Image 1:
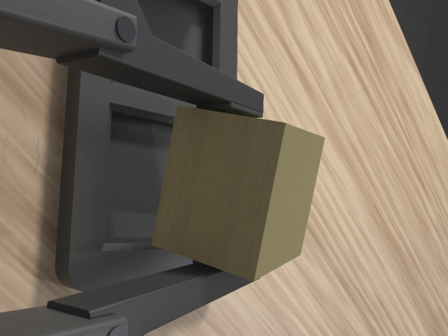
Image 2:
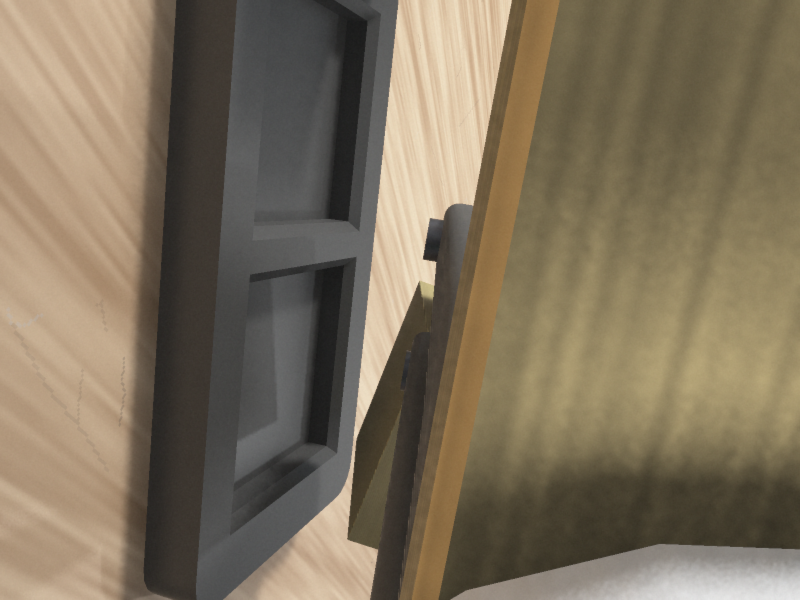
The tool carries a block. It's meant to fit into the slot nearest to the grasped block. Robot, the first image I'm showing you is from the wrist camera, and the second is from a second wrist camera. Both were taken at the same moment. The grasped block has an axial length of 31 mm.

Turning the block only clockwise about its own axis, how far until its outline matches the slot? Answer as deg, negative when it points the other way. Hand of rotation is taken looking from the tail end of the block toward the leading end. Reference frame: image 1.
3
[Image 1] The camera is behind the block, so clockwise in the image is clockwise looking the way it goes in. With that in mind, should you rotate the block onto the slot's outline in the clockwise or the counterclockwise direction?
Rotate it in the clockwise direction.
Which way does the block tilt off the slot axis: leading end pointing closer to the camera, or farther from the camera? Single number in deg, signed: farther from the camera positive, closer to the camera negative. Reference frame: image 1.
-19
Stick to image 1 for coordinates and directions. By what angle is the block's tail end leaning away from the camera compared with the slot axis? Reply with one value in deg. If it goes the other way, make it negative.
19
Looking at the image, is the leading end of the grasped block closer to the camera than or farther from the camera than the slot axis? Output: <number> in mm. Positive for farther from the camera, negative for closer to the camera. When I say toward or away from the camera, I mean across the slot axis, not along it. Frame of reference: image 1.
0
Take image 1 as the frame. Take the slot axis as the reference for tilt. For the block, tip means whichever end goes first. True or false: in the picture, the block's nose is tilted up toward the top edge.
True
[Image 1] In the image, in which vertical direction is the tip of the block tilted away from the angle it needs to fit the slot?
Up
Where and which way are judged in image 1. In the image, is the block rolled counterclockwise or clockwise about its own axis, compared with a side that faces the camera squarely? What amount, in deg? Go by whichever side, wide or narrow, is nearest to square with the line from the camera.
7° counterclockwise
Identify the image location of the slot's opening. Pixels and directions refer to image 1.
(167, 181)
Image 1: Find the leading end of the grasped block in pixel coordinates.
(200, 176)
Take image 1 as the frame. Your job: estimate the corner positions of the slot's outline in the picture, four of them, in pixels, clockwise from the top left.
(114, 109), (214, 131), (212, 242), (107, 244)
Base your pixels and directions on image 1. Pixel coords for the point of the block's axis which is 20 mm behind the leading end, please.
(258, 190)
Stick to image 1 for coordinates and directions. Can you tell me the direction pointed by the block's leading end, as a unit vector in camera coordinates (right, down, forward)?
[-0.87, -0.20, 0.45]
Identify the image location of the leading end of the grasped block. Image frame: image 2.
(386, 397)
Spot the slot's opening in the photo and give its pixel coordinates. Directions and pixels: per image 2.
(301, 379)
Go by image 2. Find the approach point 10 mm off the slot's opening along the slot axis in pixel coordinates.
(347, 389)
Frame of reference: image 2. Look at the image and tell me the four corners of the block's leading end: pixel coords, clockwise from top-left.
(419, 280), (429, 339), (346, 539), (356, 438)
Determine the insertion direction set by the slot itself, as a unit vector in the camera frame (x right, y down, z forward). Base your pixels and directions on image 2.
[-0.94, -0.15, 0.31]
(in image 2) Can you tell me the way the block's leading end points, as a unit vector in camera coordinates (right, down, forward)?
[-0.93, -0.34, -0.11]
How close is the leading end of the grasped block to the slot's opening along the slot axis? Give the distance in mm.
18 mm
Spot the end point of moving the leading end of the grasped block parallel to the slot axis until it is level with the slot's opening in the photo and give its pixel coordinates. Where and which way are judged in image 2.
(299, 379)
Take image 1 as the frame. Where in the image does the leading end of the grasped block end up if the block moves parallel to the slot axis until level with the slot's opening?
(166, 180)
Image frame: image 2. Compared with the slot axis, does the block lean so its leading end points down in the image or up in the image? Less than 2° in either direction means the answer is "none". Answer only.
up
